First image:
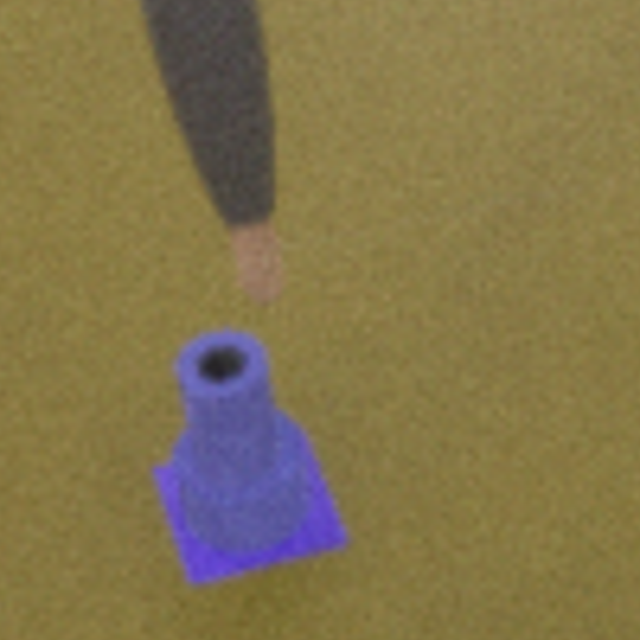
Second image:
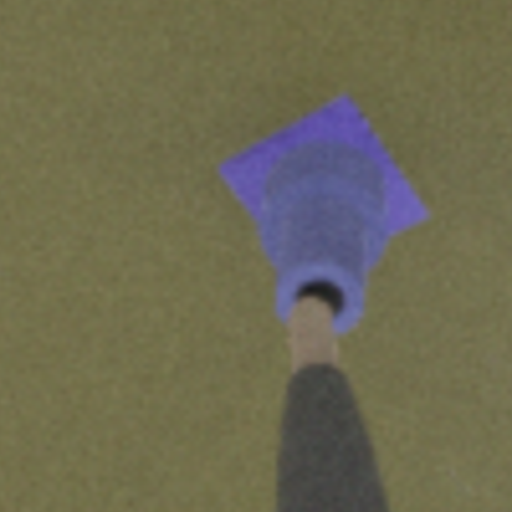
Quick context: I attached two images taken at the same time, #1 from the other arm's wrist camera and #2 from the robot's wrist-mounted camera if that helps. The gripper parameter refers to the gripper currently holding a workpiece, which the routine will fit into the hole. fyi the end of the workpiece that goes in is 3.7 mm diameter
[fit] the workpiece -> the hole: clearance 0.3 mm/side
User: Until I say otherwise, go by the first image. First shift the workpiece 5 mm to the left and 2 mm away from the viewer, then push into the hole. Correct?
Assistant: Not yet. Swing the workpiece's back end 3° to the right and 5° away from the viewer, pivoting on its tip. Then make that move, and push it straight in.
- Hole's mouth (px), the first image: (221, 363)
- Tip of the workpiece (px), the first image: (265, 290)
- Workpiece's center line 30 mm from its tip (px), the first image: (205, 29)
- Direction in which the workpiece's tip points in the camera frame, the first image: [0.13, 0.71, 0.69]
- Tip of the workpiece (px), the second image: (309, 311)
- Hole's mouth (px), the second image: (319, 300)
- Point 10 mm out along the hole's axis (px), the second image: (316, 367)
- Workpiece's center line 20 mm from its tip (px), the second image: (326, 464)
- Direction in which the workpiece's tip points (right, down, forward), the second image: [-0.09, -0.50, 0.86]
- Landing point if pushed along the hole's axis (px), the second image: (313, 251)
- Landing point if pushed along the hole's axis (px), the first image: (278, 366)
